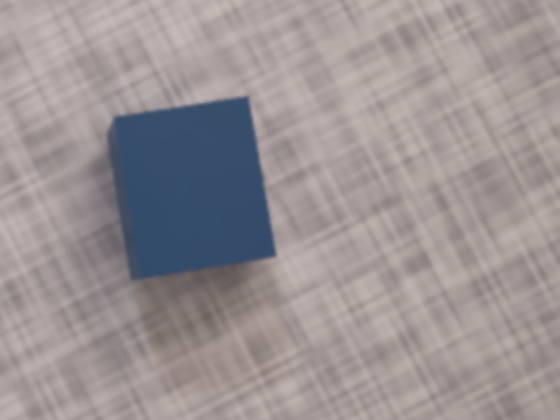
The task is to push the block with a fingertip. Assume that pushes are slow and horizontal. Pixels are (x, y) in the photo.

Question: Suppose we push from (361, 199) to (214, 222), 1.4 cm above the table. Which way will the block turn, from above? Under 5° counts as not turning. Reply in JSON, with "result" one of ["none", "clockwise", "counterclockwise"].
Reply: {"result": "clockwise"}
